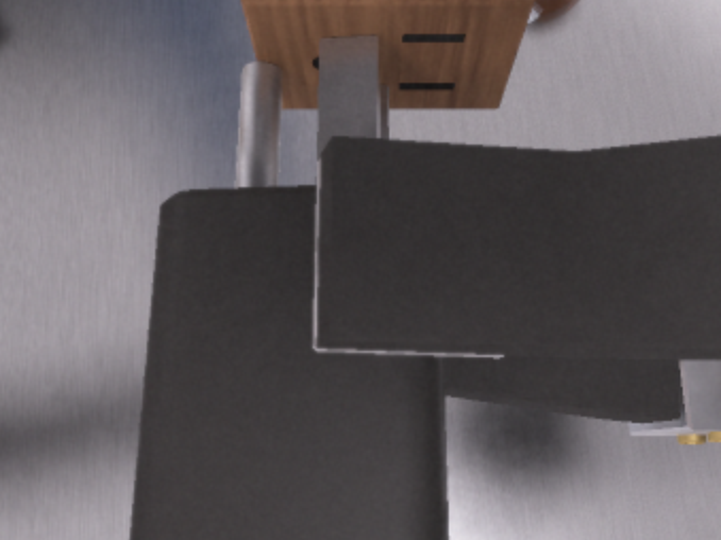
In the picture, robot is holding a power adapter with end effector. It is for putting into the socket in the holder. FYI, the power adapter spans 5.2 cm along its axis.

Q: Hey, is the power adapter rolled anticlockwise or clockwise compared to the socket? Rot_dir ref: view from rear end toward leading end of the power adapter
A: Anticlockwise
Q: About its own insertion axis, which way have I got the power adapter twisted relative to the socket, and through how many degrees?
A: Counterclockwise, through 6 degrees.
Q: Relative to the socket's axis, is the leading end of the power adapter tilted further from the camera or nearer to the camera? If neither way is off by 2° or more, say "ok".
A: ok
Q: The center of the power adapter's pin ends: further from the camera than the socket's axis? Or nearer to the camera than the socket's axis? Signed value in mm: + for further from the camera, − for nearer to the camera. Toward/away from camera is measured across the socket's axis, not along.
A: +0.3
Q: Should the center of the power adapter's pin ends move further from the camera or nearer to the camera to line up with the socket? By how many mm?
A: Nearer, 0.3 mm
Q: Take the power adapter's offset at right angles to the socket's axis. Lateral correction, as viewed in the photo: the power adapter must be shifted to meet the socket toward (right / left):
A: Right
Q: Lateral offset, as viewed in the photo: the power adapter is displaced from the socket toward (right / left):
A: Left
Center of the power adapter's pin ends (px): (312, 65)
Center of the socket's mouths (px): (385, 63)
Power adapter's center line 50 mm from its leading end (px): (300, 538)
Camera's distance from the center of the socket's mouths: 10.4 cm
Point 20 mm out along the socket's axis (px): (386, 230)
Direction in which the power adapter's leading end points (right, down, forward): [0.00, -0.93, 0.37]
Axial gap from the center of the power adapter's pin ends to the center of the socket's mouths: 0.2 mm
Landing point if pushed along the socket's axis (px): (312, 63)
